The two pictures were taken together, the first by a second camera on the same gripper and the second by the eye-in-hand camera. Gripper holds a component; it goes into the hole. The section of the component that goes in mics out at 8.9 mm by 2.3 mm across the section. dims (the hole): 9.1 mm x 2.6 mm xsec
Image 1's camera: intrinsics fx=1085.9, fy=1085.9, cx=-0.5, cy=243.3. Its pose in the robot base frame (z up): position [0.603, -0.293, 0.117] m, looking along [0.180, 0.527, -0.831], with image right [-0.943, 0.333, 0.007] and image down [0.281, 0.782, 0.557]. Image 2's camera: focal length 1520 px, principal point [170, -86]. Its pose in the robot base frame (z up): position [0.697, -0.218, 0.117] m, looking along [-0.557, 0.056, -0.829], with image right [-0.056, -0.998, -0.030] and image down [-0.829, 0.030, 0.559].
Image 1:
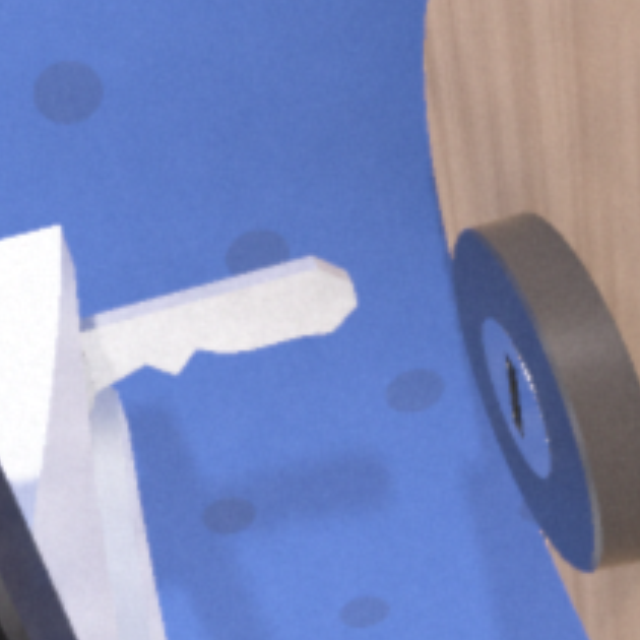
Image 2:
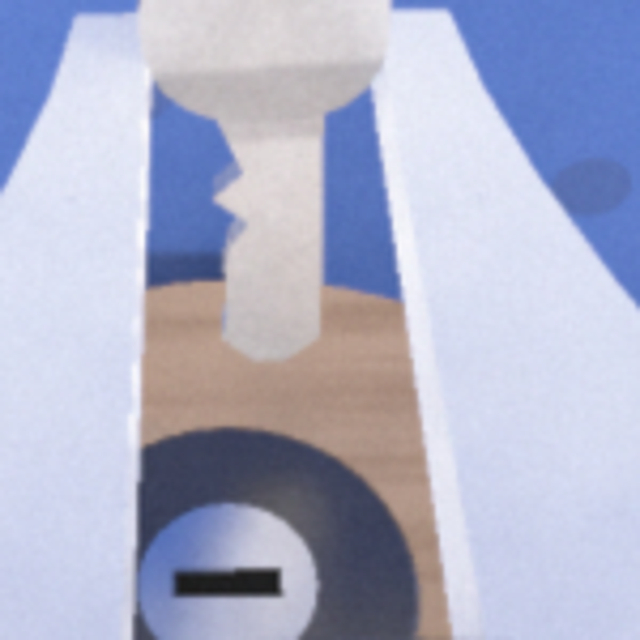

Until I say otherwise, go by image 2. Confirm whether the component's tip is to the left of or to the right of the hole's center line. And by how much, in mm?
Right, 4.4 mm
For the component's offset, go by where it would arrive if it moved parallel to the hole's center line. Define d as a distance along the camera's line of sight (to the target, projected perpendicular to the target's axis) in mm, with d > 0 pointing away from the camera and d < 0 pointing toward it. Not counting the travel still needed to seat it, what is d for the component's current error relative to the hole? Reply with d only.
15.9
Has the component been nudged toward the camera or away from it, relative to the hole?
Away from it
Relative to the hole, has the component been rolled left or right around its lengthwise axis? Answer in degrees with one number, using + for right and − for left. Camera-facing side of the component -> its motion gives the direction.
1
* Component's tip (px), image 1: [351, 288]
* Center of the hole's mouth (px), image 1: [515, 396]
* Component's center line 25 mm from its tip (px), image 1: [116, 350]
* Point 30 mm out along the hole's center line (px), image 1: [192, 476]
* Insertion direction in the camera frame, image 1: [0.94, -0.28, -0.18]
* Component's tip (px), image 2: [268, 350]
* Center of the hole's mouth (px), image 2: [227, 583]
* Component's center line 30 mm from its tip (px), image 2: [264, 90]
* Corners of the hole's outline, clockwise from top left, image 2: [173, 569], [281, 568], [282, 597], [172, 597]
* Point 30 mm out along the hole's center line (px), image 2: [212, 340]
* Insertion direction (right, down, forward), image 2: [0.06, 0.83, 0.56]
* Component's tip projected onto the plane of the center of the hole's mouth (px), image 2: [270, 421]
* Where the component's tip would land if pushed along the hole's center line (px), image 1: [448, 261]
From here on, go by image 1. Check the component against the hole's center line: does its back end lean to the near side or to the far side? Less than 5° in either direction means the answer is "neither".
neither
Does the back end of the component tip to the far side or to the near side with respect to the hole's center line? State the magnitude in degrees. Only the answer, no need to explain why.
0°
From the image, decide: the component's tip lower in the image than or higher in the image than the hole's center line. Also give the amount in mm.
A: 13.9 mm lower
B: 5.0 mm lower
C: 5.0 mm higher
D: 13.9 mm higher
D
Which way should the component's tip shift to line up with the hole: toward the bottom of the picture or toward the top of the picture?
Down
